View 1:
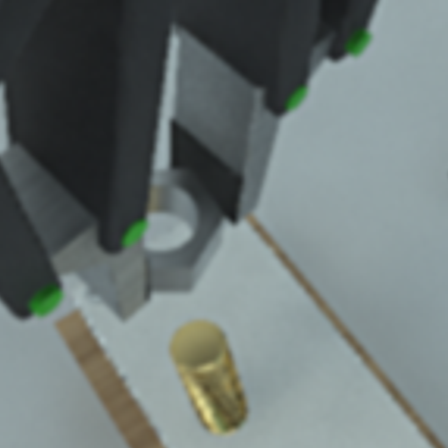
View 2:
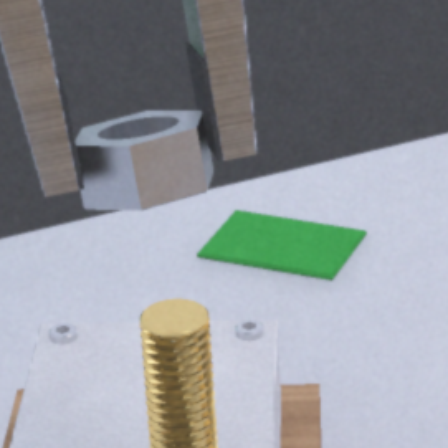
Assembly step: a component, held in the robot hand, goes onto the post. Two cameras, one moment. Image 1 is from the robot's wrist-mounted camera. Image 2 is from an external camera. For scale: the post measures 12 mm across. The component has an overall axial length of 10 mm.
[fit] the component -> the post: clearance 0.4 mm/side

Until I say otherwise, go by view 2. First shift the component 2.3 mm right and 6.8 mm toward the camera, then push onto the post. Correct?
Not yet. That move goes the wrong way. Swing the component's top 6 degrees right and 12 degrees toward the camera, pivoting on its lower end. Shift the component 2.3 mm right and 6.8 mm away from the camera. Then push it straight on.
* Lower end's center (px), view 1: (159, 244)
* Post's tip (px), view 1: (197, 344)
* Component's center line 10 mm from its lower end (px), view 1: (160, 217)
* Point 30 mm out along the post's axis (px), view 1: (167, 265)
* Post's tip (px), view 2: (174, 315)
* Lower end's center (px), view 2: (150, 191)
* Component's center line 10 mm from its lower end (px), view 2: (138, 129)
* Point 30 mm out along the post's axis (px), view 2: (162, 152)
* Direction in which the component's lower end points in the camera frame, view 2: [0.16, 0.93, 0.32]
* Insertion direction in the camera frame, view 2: [0.04, 0.86, 0.51]
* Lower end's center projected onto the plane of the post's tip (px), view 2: (161, 337)
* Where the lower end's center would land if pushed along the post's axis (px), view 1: (186, 315)
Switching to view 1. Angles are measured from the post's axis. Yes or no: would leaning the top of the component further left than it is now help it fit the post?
yes
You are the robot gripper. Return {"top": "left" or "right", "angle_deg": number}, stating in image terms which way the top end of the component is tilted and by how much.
{"top": "right", "angle_deg": 10}
